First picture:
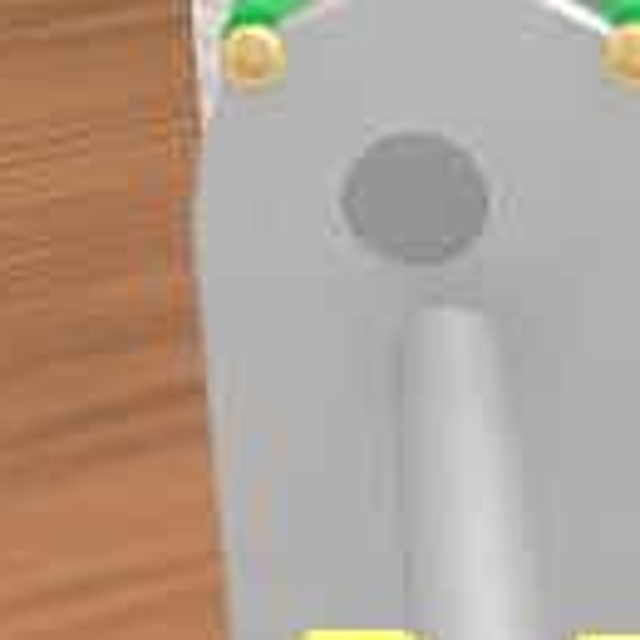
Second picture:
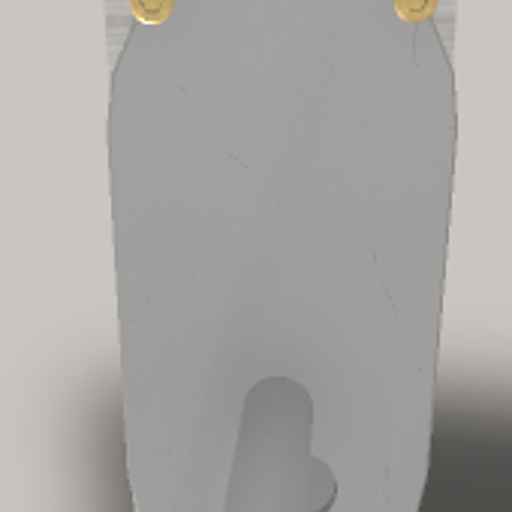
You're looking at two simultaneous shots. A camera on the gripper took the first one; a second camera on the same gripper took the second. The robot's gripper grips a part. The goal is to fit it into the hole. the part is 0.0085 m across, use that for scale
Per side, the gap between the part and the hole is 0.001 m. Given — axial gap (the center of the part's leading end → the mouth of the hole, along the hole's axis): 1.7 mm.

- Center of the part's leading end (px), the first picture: (448, 358)
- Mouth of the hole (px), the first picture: (415, 201)
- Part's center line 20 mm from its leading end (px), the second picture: (266, 490)
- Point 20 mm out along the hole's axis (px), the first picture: (402, 327)
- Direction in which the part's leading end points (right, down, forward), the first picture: [-0.05, -0.57, 0.82]
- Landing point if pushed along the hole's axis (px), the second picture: (278, 402)
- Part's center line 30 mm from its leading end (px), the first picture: (469, 581)
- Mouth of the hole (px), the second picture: (295, 489)
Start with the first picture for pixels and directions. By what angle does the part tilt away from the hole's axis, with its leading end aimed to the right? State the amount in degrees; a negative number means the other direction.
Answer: -4
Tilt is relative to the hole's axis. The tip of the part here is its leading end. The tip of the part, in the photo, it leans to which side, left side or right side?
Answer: left
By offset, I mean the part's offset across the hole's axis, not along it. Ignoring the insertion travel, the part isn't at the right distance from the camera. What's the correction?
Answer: Bring it closer to the camera.
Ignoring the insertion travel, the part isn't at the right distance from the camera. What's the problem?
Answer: It's too far from the camera.
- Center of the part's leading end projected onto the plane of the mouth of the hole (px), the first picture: (449, 348)
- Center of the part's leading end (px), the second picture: (278, 409)
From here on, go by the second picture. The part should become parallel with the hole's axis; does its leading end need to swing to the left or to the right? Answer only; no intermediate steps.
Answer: Left
